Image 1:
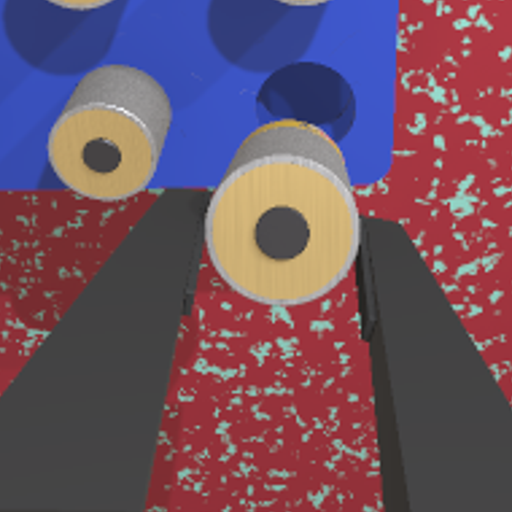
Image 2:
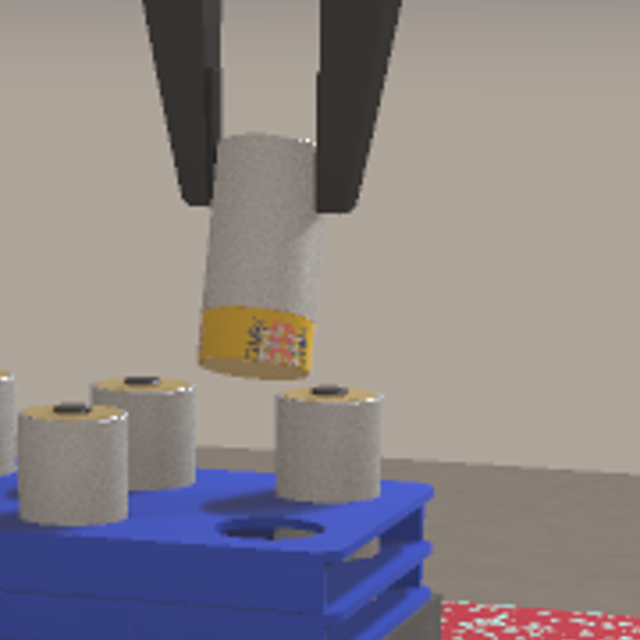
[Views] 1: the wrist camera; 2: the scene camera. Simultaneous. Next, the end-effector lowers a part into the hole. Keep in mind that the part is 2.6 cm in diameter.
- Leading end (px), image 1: [288, 177]
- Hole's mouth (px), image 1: [305, 109]
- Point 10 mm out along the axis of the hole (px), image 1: [305, 125]
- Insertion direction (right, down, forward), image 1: [0.00, -0.47, 0.88]
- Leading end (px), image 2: [252, 370]
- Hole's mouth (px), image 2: [268, 528]
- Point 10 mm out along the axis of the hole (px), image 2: [269, 485]
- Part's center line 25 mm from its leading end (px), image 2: [263, 259]
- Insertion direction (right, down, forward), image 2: [-0.01, 0.93, 0.36]
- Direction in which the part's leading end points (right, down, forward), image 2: [-0.10, 0.99, 0.06]
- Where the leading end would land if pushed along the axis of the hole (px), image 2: [251, 527]
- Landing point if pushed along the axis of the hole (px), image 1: [290, 110]
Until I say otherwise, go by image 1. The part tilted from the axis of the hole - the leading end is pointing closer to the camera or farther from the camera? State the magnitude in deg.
19° farther
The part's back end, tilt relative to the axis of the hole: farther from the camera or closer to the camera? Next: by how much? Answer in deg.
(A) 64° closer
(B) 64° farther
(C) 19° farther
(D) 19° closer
D
